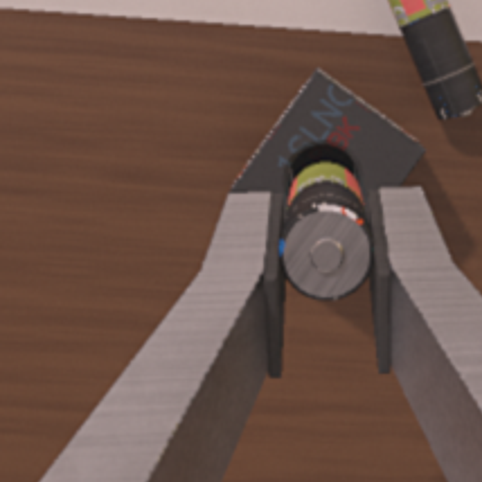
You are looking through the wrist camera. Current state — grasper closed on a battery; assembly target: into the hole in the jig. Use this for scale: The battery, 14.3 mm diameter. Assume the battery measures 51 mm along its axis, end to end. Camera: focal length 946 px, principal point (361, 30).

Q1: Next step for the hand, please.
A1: It's lined up and straight, so push it straight in.
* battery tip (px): (325, 198)
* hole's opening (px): (323, 180)
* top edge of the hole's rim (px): (323, 144)
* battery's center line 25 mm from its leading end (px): (326, 222)
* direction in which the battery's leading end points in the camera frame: [-0.04, 0.01, 1.00]
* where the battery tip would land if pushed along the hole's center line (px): (324, 180)
